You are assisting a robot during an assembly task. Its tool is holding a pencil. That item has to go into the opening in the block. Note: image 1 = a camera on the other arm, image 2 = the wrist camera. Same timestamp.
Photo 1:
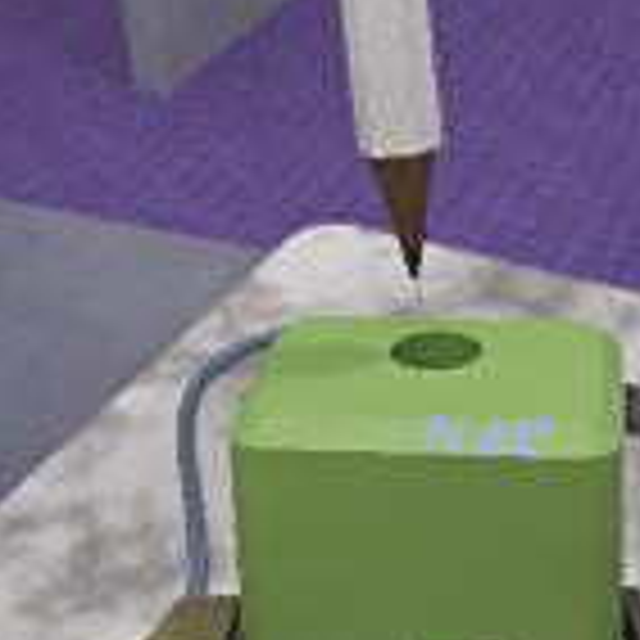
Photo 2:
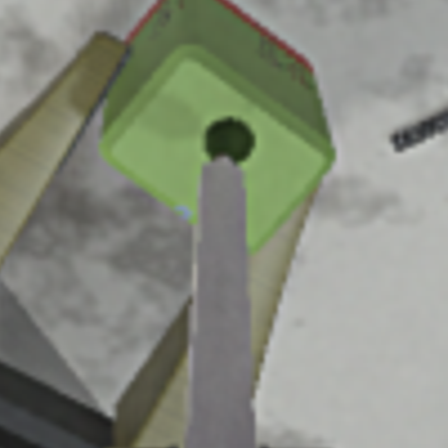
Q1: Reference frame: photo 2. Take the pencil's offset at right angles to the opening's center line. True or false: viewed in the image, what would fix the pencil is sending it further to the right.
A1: True
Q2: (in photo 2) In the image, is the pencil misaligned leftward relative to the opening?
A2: Yes
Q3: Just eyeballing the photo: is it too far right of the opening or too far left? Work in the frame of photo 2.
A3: It's too far left.
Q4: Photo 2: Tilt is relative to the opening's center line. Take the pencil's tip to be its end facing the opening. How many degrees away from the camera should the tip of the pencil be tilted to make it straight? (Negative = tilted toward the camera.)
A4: -5°
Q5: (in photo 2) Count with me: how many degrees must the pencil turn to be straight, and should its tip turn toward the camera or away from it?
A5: 5 degrees, toward the camera.
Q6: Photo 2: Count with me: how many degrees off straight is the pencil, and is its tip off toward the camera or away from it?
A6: 5 degrees, away from the camera.
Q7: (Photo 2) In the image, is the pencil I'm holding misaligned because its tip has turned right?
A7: Yes
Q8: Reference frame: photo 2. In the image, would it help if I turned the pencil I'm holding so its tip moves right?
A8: No
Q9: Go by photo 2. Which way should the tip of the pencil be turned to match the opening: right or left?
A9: Left
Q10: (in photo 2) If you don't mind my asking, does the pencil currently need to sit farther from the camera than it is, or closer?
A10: farther
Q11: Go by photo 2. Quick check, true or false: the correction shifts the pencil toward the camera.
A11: False
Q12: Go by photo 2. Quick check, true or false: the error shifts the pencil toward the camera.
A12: True
